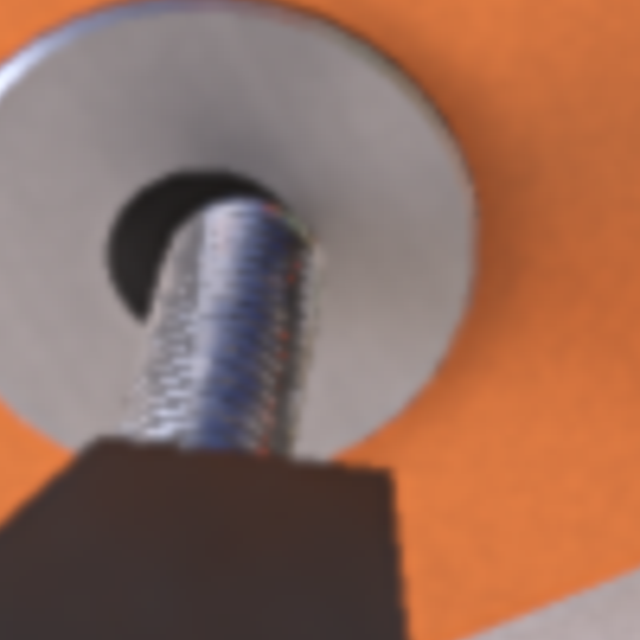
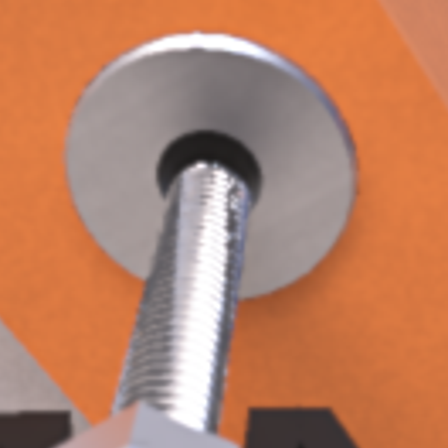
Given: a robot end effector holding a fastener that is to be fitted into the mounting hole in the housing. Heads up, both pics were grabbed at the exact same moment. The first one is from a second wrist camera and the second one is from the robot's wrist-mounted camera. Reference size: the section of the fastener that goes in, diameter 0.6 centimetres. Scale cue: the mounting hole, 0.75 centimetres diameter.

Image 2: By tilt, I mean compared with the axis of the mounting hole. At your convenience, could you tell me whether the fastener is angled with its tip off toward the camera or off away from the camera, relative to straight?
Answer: Away

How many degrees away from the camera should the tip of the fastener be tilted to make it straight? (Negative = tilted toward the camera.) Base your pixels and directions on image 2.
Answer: -6°

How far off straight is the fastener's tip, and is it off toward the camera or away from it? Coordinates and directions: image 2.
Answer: 6°, away from the camera

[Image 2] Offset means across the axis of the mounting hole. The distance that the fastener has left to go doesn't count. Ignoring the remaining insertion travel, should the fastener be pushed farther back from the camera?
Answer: No.

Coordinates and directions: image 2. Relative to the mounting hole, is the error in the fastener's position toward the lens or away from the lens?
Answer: Away from the lens
